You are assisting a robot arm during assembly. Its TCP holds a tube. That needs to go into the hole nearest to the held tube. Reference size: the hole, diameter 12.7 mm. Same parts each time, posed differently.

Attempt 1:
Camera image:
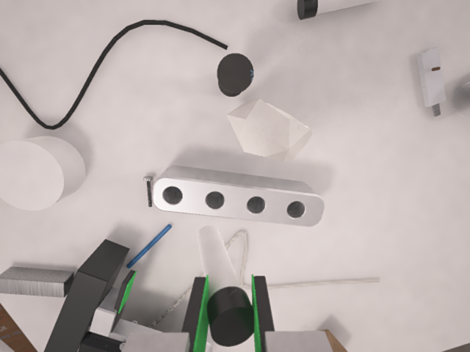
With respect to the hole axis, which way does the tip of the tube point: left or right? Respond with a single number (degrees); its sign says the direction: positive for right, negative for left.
-11
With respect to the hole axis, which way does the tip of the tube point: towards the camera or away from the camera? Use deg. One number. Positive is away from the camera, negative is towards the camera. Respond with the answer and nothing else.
+1

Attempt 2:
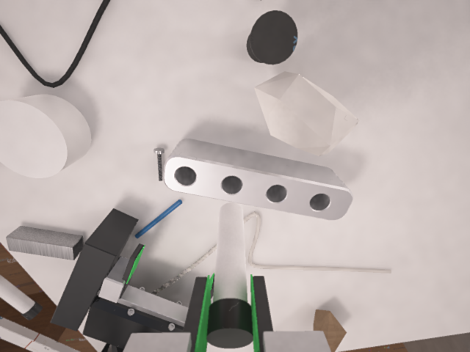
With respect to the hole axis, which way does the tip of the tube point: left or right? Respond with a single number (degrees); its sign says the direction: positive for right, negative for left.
-1
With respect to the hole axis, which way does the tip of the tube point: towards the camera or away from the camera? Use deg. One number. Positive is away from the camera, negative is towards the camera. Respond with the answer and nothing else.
-9
